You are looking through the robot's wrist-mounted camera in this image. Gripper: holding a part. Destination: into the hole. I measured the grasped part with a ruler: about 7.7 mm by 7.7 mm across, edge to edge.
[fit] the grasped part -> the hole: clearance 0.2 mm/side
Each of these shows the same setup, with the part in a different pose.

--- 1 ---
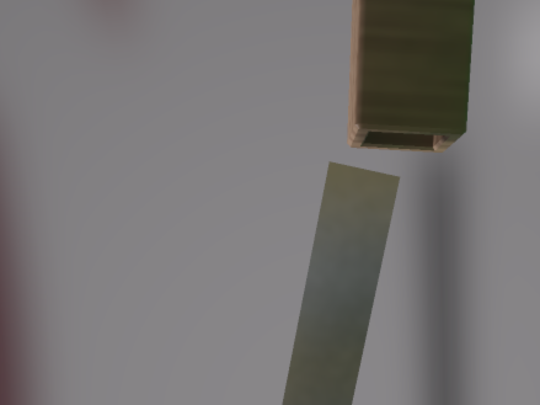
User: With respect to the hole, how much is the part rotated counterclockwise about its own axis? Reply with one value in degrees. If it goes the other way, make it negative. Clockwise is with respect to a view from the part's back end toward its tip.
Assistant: 5
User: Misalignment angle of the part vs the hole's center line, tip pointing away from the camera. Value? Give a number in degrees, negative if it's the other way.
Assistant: 0
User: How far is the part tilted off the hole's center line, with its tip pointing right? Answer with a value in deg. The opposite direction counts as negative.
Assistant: 10

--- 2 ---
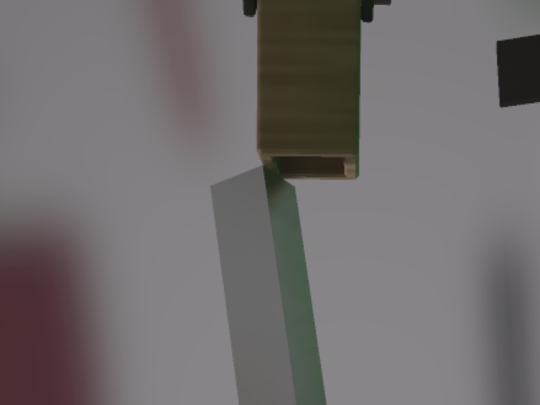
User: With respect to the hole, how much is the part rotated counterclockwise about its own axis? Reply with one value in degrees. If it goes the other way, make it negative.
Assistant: 25
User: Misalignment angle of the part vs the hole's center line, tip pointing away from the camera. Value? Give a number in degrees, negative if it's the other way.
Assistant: 11
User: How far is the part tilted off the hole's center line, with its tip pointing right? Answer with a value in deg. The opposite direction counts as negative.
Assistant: -8

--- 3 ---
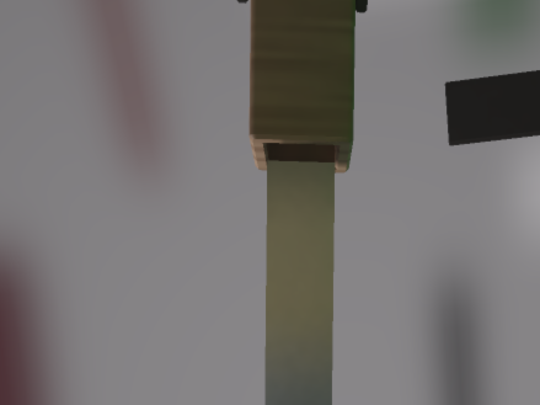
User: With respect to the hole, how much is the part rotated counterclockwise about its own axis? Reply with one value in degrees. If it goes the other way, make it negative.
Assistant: 0
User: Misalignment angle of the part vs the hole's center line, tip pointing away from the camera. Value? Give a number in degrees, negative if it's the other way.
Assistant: 0
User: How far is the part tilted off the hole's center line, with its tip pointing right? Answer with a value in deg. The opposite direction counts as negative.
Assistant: 0

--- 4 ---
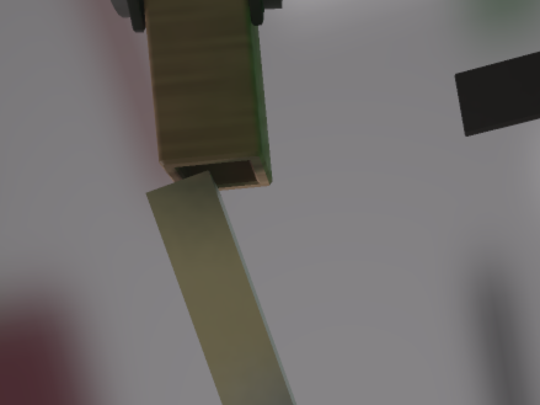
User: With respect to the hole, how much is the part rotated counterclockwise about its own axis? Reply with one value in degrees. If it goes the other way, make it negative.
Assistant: -1
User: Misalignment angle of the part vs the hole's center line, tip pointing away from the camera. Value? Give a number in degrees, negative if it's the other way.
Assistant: 3
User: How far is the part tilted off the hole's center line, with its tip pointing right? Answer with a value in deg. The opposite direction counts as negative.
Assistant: -14

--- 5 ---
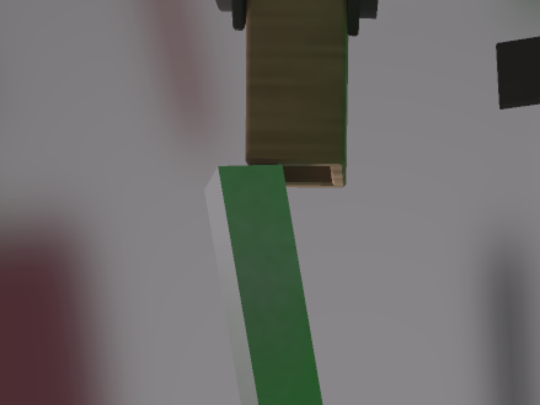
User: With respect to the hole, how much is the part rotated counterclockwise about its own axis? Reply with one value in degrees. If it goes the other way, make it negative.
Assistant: -23
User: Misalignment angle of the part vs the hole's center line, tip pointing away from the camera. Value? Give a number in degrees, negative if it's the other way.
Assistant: 4
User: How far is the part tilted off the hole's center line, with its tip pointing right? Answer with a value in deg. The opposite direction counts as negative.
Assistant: -10

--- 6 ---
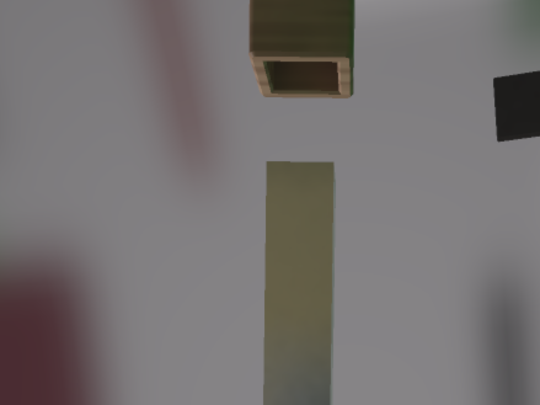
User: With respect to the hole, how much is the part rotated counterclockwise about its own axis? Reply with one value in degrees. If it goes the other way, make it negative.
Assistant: 0
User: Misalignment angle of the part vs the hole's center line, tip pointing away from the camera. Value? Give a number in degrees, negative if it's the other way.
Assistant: 0
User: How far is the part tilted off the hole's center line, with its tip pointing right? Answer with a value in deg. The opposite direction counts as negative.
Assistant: 0

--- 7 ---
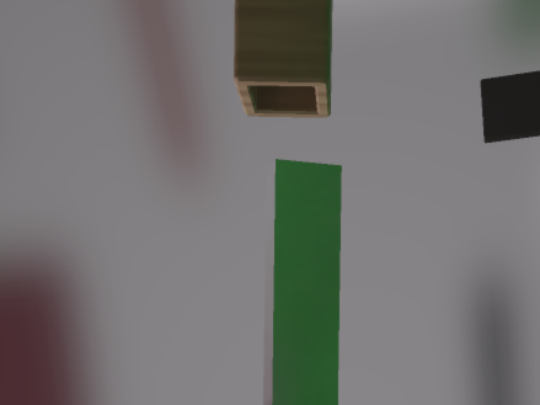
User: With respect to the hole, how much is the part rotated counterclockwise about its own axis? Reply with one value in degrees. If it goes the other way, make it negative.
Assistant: -14
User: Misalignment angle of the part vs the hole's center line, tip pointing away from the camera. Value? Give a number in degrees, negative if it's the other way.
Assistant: 0
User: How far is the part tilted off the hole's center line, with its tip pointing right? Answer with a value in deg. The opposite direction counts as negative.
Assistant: 0
